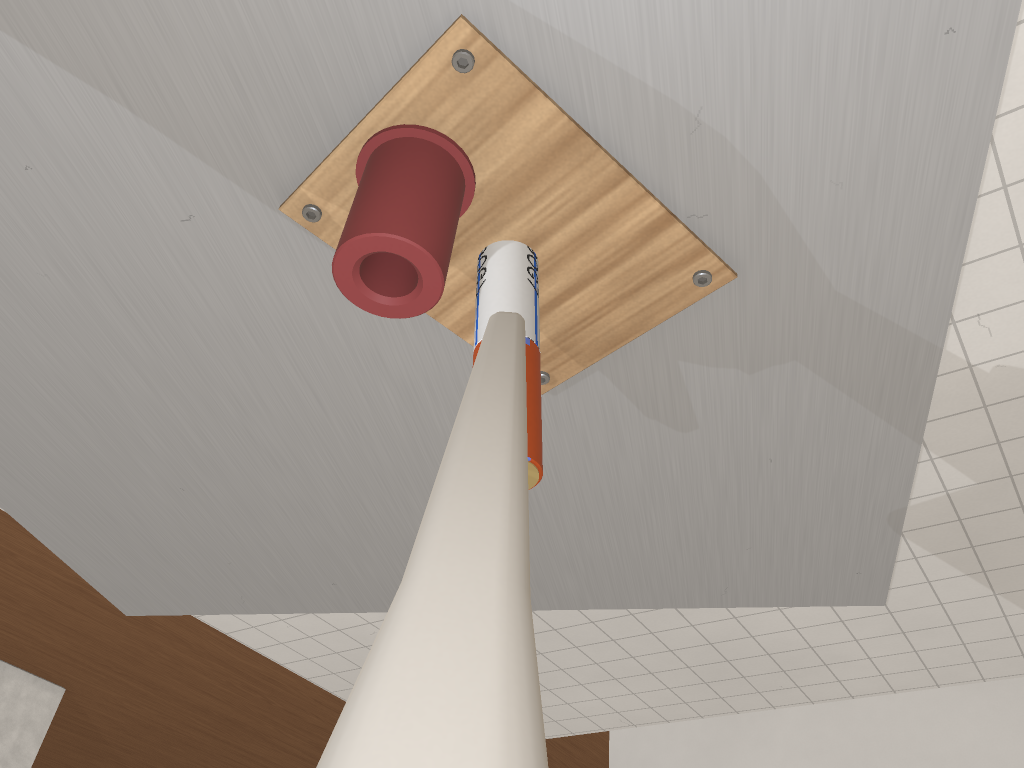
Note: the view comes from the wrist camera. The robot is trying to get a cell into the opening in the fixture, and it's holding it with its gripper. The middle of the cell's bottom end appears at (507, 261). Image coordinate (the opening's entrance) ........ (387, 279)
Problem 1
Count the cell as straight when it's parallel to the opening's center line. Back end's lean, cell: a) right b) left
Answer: a
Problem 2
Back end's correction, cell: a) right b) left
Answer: b
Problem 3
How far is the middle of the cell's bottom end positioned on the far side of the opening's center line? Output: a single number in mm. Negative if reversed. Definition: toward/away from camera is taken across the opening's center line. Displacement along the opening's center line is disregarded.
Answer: -12
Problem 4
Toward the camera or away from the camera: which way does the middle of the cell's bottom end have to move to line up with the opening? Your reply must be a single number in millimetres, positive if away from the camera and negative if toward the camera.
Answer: 12
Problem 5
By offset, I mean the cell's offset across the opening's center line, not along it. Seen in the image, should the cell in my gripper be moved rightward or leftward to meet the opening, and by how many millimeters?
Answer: Leftward, 20 mm
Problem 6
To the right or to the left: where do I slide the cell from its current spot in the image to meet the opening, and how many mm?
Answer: To the left, 20 mm
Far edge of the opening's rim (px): (384, 300)
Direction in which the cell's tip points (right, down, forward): [0.00, -0.77, 0.64]
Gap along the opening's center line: 2 mm
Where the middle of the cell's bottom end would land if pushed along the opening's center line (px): (509, 253)
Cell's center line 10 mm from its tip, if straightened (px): (502, 301)
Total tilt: 5°
